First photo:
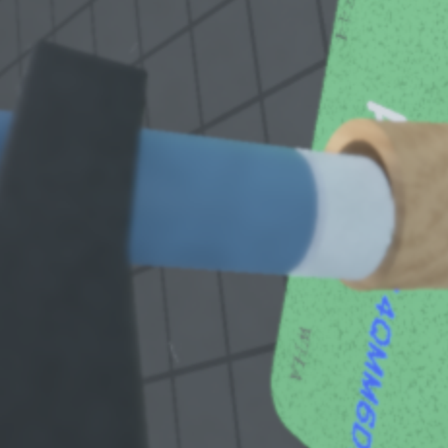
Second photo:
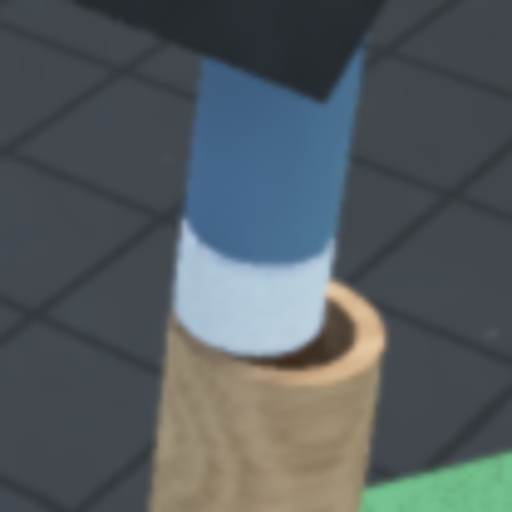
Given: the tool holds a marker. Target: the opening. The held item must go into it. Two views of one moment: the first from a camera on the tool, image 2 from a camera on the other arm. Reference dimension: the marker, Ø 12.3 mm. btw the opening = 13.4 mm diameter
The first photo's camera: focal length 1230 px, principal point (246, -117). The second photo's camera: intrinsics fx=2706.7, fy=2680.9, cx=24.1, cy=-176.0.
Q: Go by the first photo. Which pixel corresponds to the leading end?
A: (364, 218)
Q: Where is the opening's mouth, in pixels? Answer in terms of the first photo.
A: (357, 203)
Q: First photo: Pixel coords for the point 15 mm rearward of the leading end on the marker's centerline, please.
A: (240, 206)
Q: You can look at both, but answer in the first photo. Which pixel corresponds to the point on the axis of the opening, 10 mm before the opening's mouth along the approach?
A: (275, 202)
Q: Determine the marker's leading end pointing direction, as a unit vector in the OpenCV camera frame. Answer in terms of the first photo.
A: [0.86, 0.21, 0.47]
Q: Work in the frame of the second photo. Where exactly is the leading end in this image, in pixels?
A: (246, 316)
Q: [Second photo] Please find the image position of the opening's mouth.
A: (277, 324)
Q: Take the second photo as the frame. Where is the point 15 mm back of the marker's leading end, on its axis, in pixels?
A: (267, 168)
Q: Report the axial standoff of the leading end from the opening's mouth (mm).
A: 0.6
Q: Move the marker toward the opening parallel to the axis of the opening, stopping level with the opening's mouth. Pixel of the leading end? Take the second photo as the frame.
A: (245, 322)
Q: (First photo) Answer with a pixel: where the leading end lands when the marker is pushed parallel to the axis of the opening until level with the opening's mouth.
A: (368, 218)
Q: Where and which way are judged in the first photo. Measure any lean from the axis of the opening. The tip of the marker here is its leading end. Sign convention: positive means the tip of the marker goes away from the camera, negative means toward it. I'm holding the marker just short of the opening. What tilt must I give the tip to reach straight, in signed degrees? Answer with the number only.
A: -3
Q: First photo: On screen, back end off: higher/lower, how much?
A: Higher, 4°
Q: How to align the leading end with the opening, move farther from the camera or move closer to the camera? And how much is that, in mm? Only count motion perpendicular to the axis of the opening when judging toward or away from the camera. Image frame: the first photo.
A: 2.1 mm farther
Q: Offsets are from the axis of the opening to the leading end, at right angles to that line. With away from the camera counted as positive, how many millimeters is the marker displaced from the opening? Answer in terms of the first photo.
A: -2.1 mm
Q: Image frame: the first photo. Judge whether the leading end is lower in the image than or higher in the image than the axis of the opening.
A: Lower
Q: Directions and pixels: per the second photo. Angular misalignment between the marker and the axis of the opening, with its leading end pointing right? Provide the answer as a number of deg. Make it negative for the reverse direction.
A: -1
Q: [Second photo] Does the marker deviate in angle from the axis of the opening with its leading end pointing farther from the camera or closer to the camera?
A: Farther
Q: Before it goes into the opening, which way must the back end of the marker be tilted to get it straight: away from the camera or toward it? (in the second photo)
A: The back end must be tilted 5° away from the camera.
